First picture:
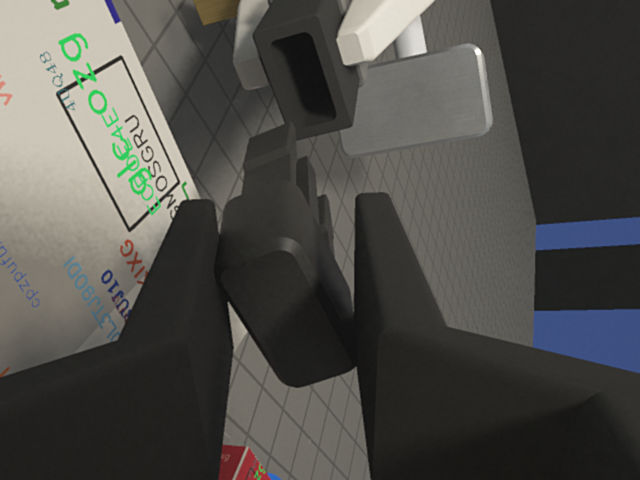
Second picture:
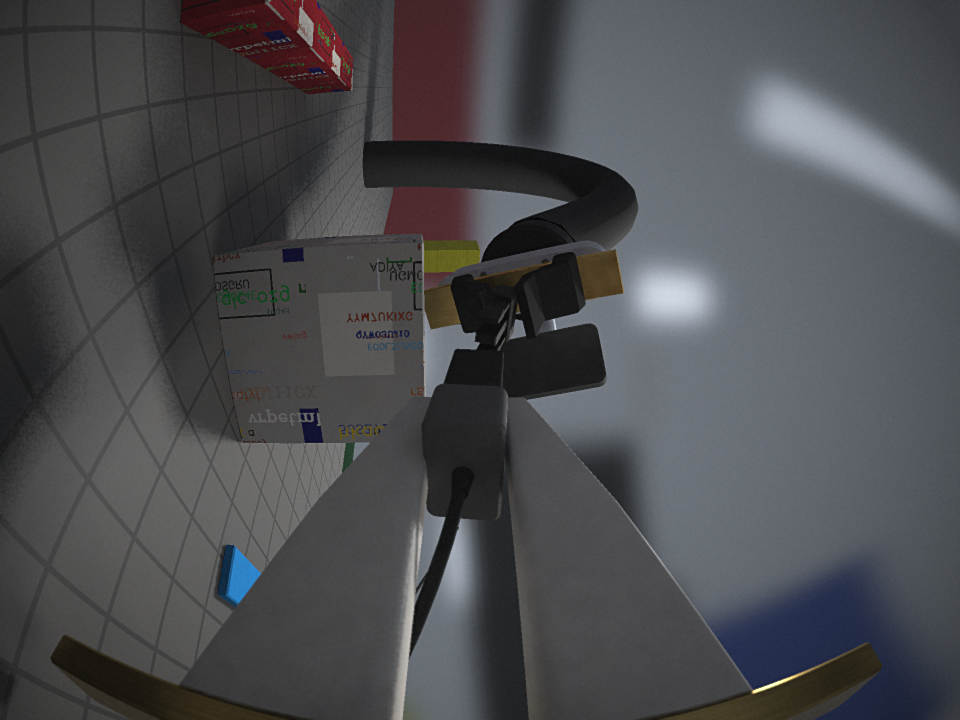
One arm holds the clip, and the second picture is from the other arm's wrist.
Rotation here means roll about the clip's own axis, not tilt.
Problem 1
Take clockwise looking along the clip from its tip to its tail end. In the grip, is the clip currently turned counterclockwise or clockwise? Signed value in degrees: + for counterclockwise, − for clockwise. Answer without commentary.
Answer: -21
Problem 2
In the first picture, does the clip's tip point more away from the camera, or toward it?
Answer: Away
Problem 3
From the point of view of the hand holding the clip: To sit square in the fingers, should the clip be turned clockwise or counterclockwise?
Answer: Clockwise
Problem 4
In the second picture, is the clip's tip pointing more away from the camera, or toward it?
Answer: Toward
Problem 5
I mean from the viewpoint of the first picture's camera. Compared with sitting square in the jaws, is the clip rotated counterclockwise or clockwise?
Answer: Counterclockwise
